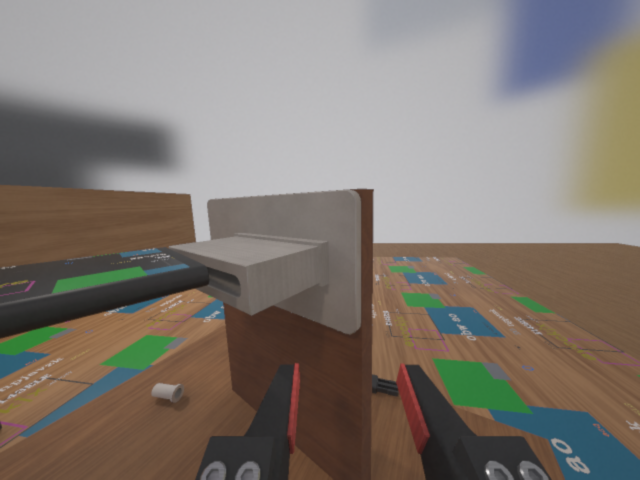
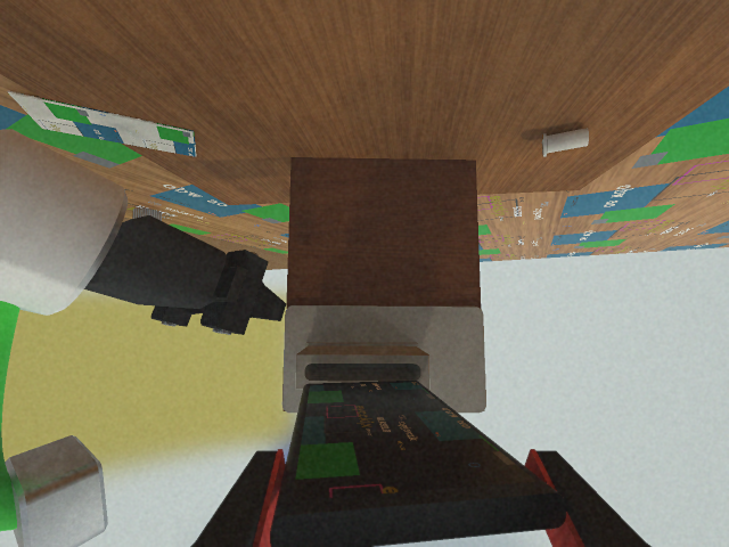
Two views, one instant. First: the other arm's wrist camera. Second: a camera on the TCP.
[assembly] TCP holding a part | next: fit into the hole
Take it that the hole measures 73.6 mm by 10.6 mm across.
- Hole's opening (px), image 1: [201, 274]
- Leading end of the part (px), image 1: [182, 262]
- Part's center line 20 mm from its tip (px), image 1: [130, 271]
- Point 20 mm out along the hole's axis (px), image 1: [156, 285]
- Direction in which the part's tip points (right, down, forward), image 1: [0.70, -0.13, 0.71]
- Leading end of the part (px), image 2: [363, 389]
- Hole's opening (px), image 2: [363, 372]
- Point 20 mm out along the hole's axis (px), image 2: [363, 379]
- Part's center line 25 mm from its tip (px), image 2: [369, 401]
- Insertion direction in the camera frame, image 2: [-0.02, 0.11, 0.99]
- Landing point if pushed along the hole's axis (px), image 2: [362, 385]
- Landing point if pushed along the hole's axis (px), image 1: [199, 258]
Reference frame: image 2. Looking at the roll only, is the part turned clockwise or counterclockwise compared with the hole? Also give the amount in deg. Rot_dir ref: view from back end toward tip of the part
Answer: 0.3 deg counterclockwise
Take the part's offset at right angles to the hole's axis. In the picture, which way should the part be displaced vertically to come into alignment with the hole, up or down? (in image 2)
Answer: Up
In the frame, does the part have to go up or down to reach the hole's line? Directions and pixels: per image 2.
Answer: It has to go up in the frame.
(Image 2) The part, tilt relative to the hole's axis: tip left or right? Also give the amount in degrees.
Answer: 6.3 deg left
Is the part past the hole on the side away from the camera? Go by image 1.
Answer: No
